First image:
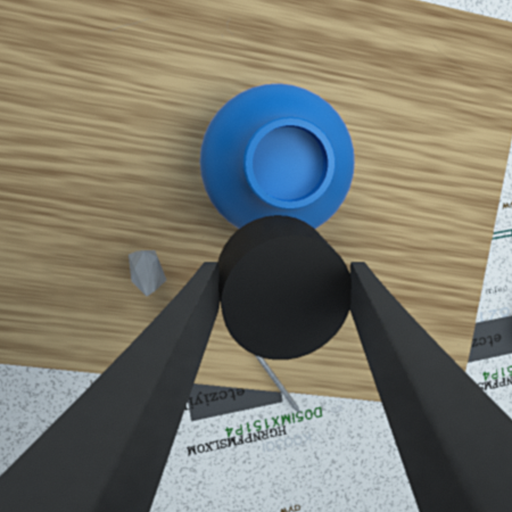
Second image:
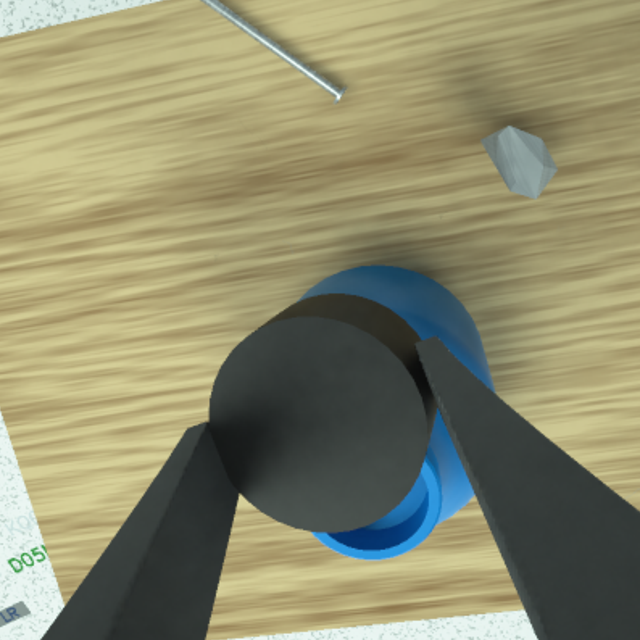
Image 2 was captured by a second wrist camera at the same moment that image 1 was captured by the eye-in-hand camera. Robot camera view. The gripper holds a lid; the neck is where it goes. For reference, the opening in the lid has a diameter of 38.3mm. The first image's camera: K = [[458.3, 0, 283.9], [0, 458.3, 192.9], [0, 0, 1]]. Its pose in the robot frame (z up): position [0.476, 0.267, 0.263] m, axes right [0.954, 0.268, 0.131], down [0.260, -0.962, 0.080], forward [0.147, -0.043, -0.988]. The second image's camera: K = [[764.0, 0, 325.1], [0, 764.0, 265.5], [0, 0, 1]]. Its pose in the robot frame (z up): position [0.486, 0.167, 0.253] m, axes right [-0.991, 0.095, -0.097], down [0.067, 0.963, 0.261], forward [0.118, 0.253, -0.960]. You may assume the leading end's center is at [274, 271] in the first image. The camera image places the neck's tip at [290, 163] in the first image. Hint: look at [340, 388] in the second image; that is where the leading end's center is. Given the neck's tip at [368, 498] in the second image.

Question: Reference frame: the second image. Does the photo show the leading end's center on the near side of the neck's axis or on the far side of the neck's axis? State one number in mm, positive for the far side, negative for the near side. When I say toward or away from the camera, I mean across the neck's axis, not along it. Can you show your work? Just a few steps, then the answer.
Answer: Leading end at [340, 388], neck at [368, 498]
Gap along the axis ≈ 19.6 mm
Pushed straight on, it lands at [347, 354]
Its miss has a component of 139.8 px to the near side
Scale that way ≈ 3.74 px/mm
Offset = 139.8 / 3.74 = 37.4 mm
=> -37.4
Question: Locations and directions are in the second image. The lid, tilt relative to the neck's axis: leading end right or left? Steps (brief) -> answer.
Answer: Leading end at [340, 388]
20 mm back along its center line: [318, 421]
If it were straight, that would be at [332, 433]
The difference has a component of 15.4 px left
At about 5.36 px/mm, that's 15.4 / 5.36 = 2.9 mm
Its back end leans asin(2.9 / 20) = 8° that way, so its leading end points right
=> right
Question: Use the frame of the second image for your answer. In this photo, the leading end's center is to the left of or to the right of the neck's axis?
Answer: left
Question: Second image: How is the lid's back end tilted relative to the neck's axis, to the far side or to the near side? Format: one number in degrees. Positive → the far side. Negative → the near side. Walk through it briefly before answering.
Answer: Leading end at [340, 388]
20 mm back along its center line: [318, 421]
If it were straight, that would be at [332, 433]
The difference has a component of 9.1 px to the near side
At about 4.86 px/mm, that's 9.1 / 4.86 = 1.9 mm
Its back end leans asin(1.9 / 20) = 5° that way, so its leading end points to the far side
=> -5
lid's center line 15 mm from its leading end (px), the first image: [283, 289]
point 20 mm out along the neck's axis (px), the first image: [299, 164]
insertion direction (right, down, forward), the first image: [-0.13, -0.08, 0.99]
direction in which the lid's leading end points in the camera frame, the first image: [-0.21, -0.23, 0.95]
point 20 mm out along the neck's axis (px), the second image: [364, 548]
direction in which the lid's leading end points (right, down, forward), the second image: [0.23, -0.15, 0.96]
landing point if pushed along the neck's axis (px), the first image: [269, 258]
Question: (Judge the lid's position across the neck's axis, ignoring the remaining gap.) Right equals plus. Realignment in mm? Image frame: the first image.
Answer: 8.6 mm
